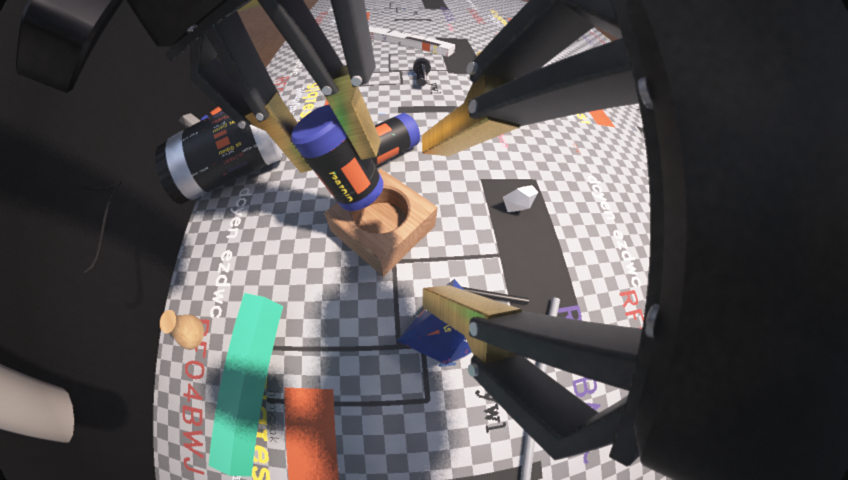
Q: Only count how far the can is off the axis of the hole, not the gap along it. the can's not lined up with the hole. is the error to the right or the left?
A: to the left

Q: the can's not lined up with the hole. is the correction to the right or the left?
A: to the right

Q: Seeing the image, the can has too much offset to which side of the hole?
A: The left

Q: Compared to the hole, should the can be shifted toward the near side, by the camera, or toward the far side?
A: Toward the near side, 4.9 mm.

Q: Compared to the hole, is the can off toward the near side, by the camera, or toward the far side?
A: Toward the far side, 4.9 mm.

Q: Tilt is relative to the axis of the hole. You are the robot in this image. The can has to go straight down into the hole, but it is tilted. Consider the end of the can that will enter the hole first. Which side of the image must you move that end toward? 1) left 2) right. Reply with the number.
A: 1

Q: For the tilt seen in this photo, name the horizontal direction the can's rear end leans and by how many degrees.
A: Left, 17°

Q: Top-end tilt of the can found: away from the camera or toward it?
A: The top end is tilted 6° away from the camera.

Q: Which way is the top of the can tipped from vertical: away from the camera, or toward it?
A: away
